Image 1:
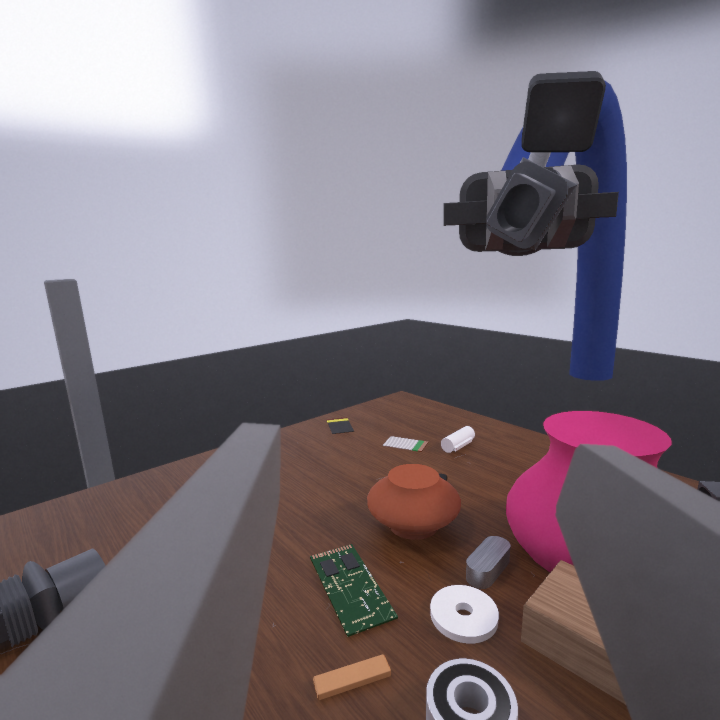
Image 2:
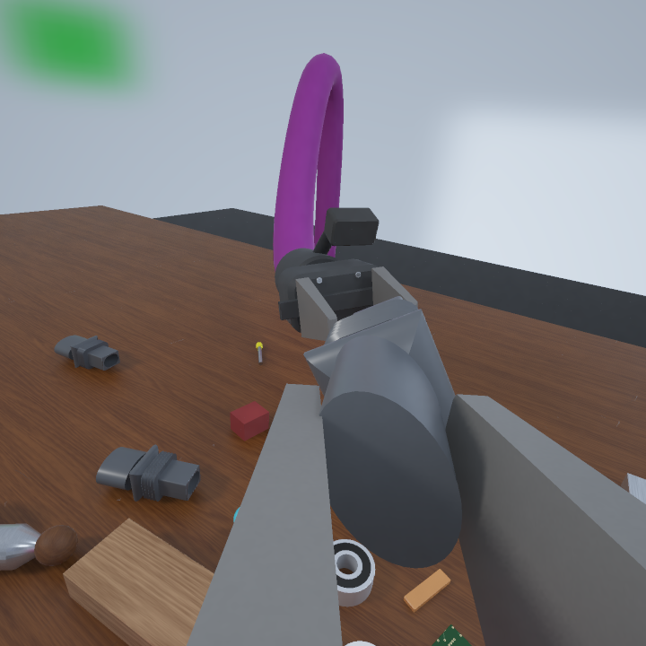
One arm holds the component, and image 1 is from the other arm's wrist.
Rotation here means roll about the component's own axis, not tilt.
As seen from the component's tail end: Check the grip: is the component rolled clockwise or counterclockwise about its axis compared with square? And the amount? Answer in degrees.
Counterclockwise, 29°
